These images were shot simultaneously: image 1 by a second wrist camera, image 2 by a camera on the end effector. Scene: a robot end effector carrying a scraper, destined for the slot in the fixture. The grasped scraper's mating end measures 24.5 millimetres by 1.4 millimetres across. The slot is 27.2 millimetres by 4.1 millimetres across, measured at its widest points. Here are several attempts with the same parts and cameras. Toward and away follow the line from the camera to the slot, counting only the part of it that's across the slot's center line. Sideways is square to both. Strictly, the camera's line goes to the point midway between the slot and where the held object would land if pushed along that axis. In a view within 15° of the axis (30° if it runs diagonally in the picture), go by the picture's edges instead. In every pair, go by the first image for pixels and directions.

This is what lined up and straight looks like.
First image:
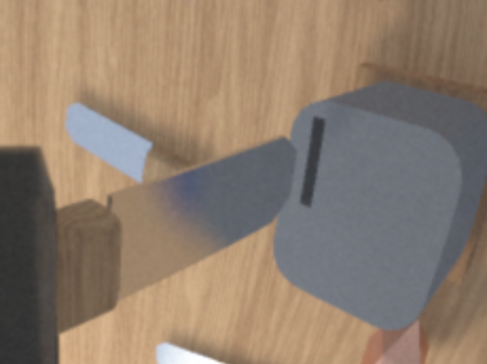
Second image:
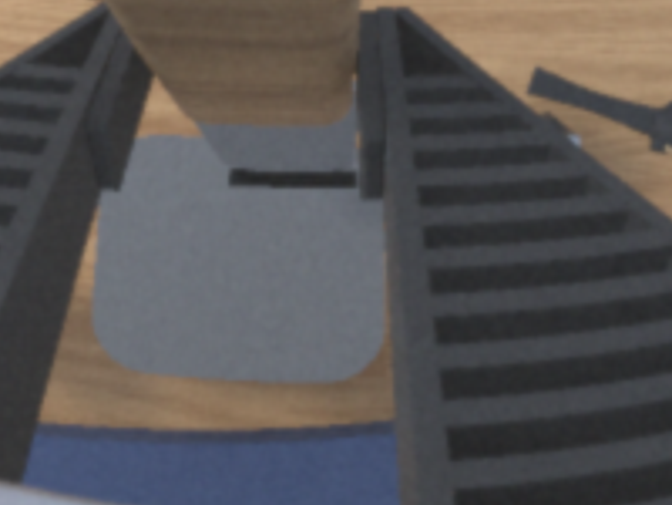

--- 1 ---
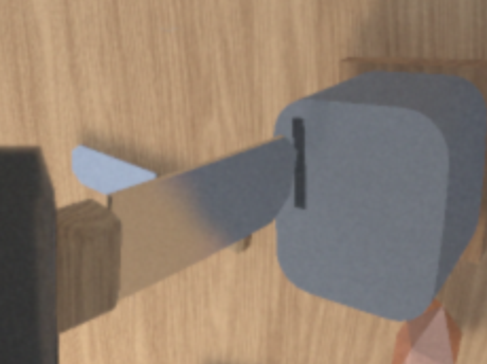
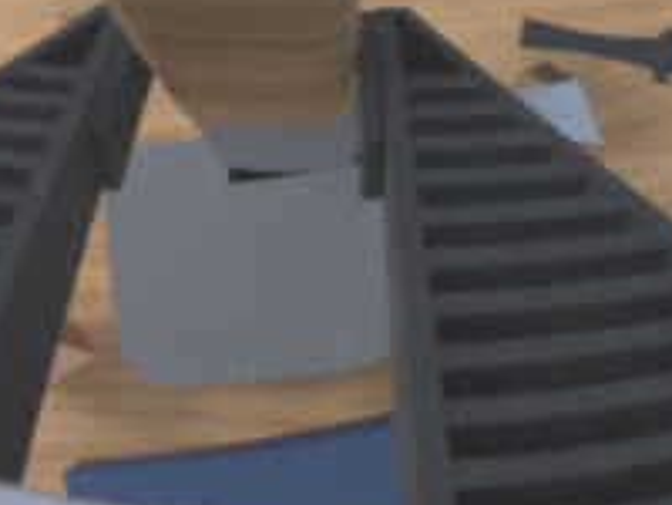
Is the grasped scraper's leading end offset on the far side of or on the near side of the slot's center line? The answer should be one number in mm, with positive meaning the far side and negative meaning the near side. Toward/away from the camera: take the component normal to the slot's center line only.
-1.8
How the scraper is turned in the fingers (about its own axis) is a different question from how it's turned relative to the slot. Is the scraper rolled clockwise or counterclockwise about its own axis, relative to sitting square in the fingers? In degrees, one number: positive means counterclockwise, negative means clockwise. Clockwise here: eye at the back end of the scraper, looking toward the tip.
0
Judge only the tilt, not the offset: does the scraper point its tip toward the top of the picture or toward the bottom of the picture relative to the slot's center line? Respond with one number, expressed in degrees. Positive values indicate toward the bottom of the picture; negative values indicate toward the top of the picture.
3
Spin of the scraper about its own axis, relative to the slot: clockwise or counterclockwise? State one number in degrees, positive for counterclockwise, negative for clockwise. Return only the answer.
-9

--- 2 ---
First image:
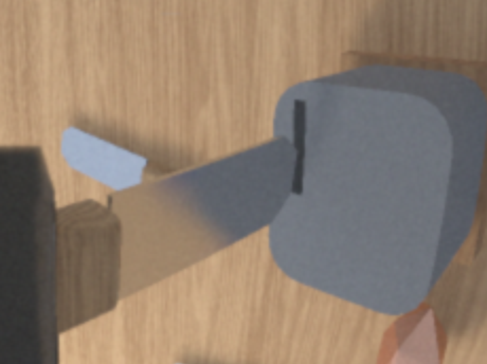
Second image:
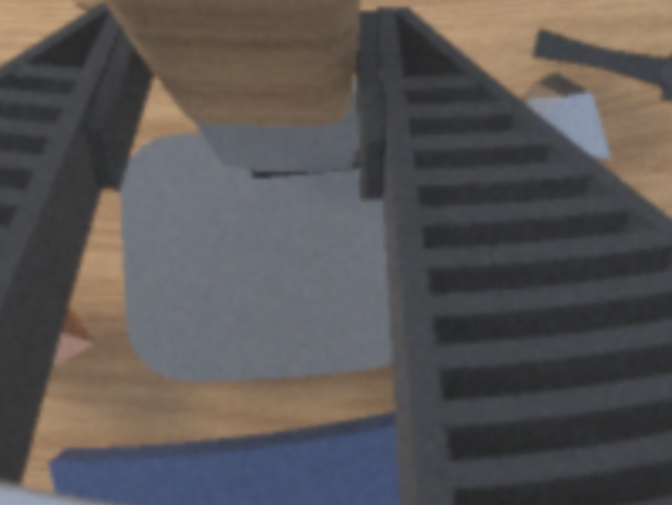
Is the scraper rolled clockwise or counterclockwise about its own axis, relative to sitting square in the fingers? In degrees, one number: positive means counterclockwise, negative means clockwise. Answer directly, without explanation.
0
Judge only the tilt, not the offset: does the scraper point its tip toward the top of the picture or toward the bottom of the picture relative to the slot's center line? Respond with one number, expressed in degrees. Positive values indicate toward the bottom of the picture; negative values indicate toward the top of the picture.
0
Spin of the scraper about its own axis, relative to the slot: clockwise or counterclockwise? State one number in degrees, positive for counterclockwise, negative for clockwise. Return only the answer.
-6

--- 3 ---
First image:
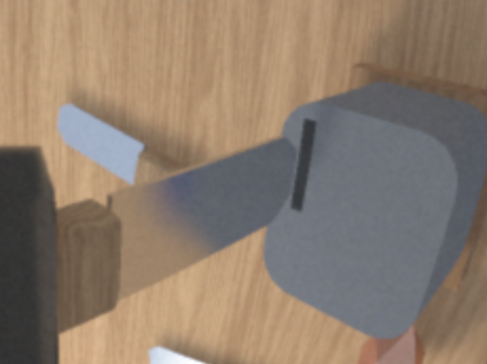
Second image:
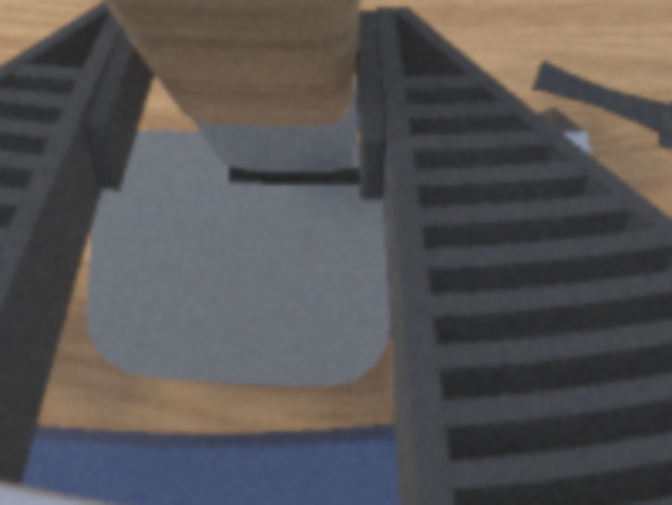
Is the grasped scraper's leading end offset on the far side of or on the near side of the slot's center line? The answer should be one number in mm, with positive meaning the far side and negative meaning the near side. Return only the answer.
0.5
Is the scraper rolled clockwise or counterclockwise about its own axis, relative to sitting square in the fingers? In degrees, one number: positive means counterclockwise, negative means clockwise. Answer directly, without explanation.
0
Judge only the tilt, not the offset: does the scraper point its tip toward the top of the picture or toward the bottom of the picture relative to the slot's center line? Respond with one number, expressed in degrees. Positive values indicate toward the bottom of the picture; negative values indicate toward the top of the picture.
0
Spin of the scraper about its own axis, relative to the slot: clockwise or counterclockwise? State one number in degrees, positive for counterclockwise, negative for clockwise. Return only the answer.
0

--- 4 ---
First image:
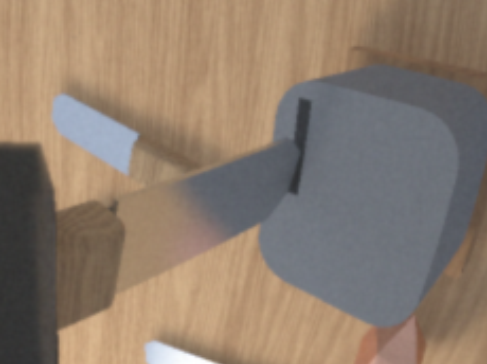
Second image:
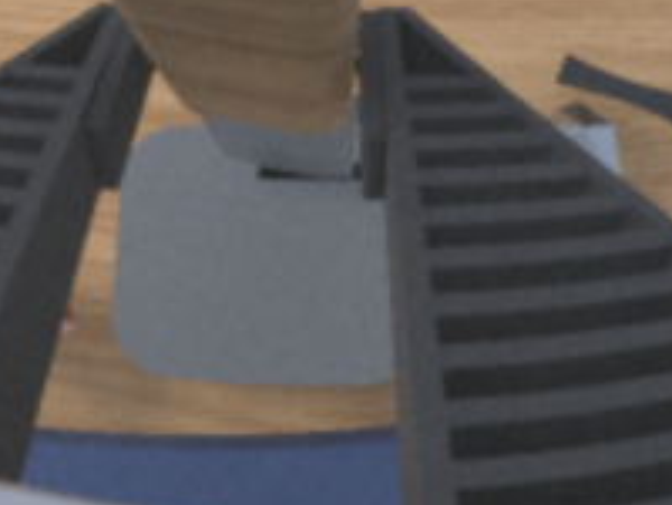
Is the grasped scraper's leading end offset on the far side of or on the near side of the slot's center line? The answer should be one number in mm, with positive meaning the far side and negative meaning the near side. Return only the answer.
3.9
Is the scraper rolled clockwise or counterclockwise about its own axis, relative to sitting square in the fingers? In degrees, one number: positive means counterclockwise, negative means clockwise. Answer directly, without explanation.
-9
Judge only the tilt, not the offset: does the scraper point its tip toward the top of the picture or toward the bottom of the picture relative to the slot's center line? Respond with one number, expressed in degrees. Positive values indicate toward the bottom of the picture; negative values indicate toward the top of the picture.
0
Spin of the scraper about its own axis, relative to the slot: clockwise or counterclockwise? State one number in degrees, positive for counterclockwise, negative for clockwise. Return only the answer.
-9
